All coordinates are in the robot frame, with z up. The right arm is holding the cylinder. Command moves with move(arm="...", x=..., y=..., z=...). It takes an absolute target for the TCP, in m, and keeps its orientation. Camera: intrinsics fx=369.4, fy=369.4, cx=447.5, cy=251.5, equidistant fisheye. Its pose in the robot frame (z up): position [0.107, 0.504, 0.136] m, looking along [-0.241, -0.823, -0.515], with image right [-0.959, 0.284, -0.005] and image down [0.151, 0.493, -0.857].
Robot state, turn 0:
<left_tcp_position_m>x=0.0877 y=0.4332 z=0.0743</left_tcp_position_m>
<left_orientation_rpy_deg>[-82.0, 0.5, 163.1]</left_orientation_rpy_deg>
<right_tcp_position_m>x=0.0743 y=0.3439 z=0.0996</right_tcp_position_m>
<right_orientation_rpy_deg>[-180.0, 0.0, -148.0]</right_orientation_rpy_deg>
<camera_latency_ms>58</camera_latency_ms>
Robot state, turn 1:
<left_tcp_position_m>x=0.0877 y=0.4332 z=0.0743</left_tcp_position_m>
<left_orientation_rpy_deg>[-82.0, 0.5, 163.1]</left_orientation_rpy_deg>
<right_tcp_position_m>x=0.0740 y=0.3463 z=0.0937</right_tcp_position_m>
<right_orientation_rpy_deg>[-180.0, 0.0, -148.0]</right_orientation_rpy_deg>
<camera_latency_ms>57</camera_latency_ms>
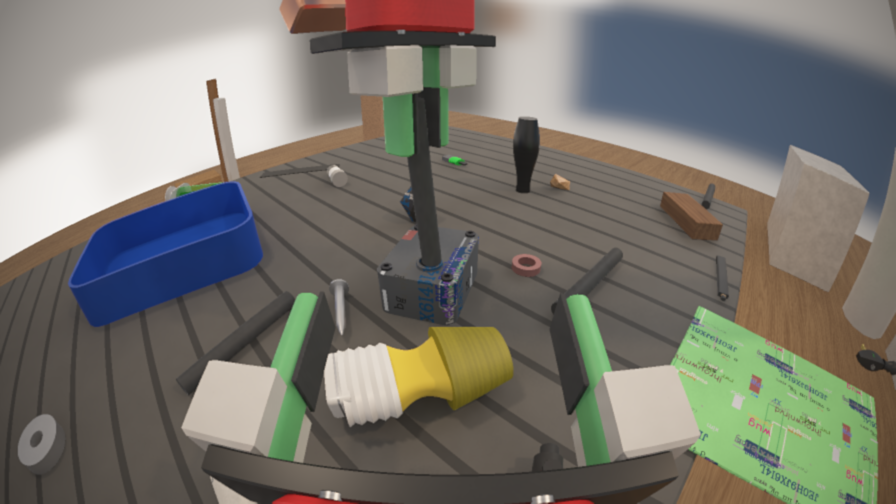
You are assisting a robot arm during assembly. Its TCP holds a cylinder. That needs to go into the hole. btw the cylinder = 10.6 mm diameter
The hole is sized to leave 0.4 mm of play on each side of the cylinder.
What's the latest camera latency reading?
57 ms
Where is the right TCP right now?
x=0.0740 y=0.3463 z=0.0937
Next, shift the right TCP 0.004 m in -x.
move(arm="right", x=0.0700, y=0.3463, z=0.0937)
